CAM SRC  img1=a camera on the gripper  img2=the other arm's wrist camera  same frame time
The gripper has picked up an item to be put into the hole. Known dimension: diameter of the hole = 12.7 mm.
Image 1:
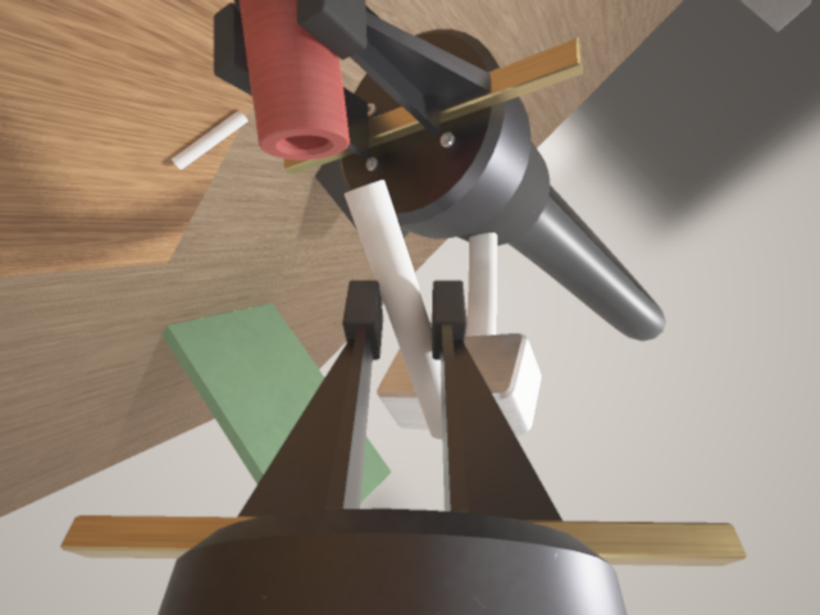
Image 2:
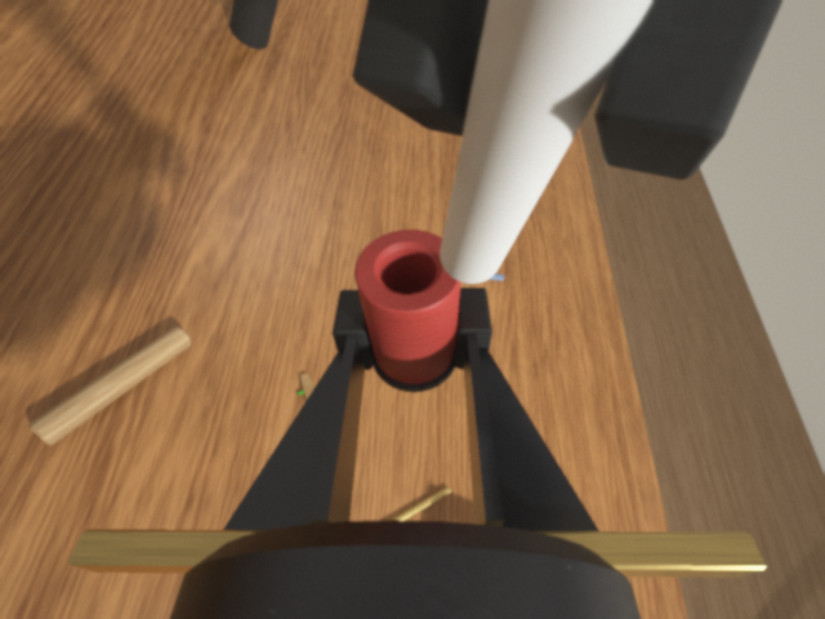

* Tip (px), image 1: x=364, y=187
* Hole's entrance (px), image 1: x=305, y=146
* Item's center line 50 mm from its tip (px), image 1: x=420, y=351
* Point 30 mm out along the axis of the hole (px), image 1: x=319, y=257
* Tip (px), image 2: x=470, y=254
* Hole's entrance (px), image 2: x=407, y=267
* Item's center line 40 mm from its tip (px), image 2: x=540, y=67
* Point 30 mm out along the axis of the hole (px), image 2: x=398, y=146
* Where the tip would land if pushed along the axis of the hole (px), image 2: x=465, y=294
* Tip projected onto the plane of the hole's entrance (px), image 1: x=358, y=140
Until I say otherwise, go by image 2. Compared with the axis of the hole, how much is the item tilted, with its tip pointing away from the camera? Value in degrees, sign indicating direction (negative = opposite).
17
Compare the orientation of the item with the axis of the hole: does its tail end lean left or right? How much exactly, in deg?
Right, 4°
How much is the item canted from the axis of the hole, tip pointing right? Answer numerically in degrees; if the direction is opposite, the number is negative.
-4
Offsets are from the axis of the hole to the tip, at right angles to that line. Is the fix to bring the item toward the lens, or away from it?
Away from the lens, 7.3 mm.
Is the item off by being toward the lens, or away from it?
Toward the lens, 7.3 mm.
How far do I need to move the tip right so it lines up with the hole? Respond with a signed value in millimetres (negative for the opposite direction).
-12.4
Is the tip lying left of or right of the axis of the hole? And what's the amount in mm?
Right, 12.4 mm
